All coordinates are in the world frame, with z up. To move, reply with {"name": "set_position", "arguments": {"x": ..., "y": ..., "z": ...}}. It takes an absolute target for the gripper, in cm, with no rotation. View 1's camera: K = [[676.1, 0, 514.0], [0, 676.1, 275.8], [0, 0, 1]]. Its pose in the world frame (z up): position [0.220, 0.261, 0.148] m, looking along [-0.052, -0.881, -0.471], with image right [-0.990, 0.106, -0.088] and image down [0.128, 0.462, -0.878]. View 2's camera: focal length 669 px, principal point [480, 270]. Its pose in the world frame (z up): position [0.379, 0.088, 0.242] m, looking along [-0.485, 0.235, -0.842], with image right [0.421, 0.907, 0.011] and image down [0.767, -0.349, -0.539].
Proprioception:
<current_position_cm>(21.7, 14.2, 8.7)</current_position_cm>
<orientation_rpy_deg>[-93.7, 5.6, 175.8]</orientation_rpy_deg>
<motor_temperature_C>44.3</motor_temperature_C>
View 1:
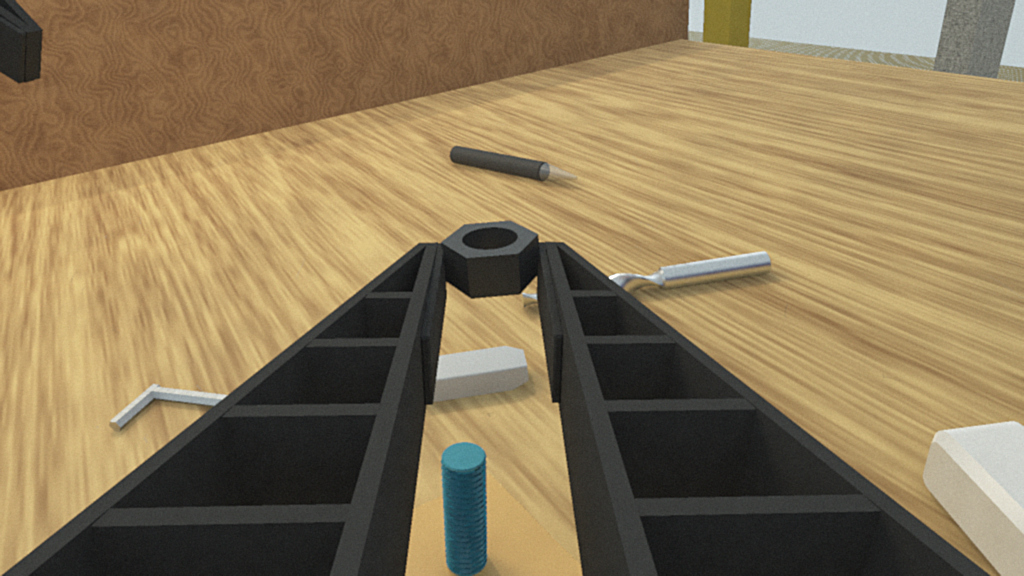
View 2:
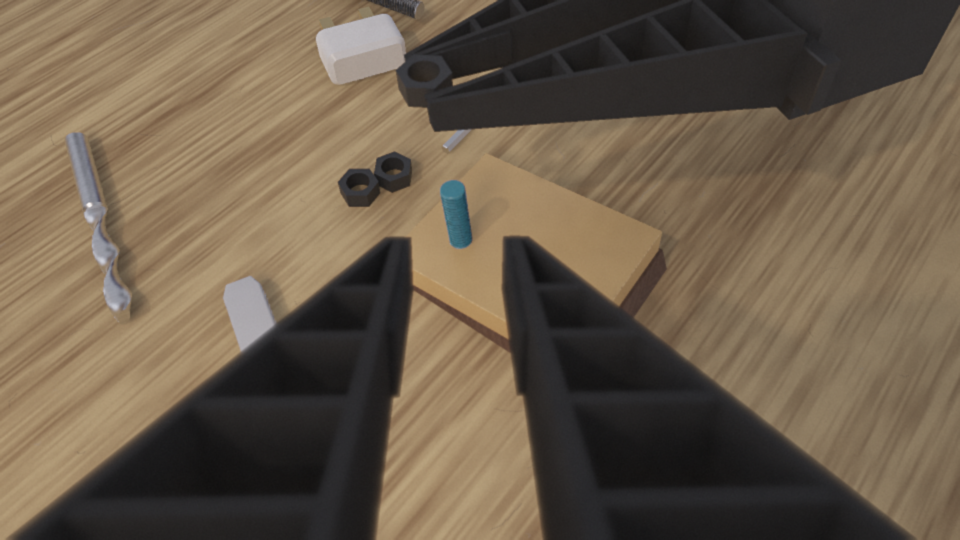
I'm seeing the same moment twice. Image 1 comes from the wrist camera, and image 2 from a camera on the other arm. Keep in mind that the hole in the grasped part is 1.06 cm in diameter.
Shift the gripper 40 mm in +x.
{"name": "set_position", "arguments": {"x": 25.7, "y": 14.2, "z": 8.7}}
